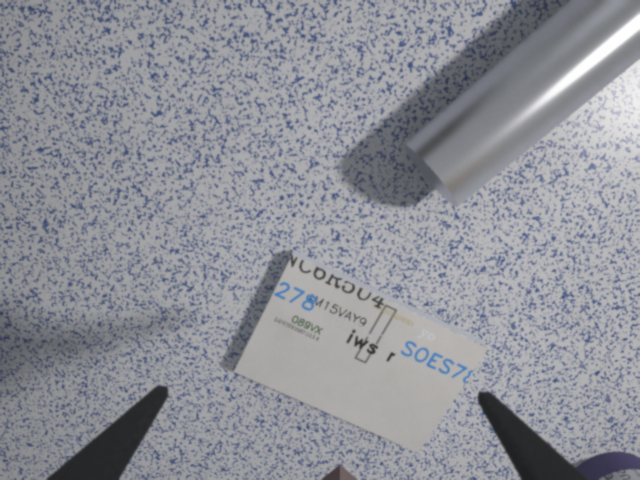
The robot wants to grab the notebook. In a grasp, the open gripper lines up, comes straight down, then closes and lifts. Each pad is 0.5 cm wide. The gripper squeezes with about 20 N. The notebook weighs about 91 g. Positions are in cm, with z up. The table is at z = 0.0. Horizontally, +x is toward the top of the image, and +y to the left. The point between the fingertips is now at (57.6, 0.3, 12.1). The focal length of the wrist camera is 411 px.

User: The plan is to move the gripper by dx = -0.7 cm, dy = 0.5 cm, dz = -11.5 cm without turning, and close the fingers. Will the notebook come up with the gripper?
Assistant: No
